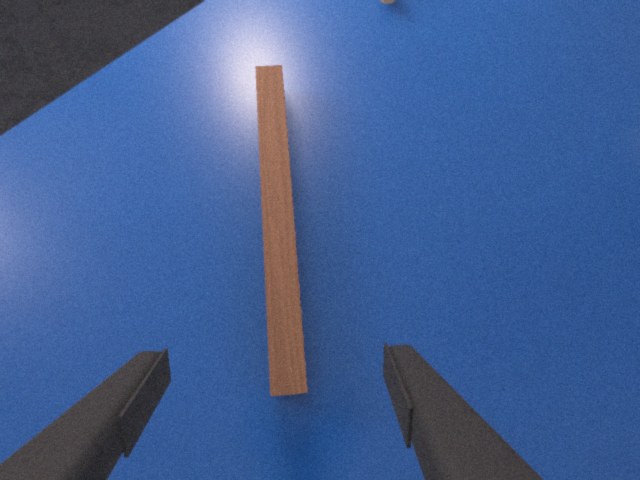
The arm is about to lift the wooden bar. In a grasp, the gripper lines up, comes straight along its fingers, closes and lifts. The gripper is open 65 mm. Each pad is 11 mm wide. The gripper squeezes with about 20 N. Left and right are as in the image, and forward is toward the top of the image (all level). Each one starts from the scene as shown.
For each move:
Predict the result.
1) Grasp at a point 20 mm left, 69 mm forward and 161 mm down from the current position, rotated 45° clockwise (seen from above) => A finger hits the wooden bar on the way in.
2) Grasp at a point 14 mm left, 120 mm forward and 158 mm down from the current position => It's held firmly, and lifts cleanly.
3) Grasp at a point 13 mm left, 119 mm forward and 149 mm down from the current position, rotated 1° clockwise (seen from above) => It's held firmly, and lifts cleanly.
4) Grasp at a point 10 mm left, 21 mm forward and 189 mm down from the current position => A finger hits the table on the way in.
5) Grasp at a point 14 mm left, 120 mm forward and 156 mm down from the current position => It's held firmly, and lifts cleanly.
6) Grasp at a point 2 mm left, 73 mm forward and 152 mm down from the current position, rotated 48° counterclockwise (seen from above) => A finger hits the wooden bar on the way in.
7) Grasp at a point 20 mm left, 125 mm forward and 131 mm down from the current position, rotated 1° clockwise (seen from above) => The fingers miss it, and close on air.
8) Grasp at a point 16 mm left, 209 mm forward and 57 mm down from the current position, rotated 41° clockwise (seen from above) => The fingers miss it, and close on air.
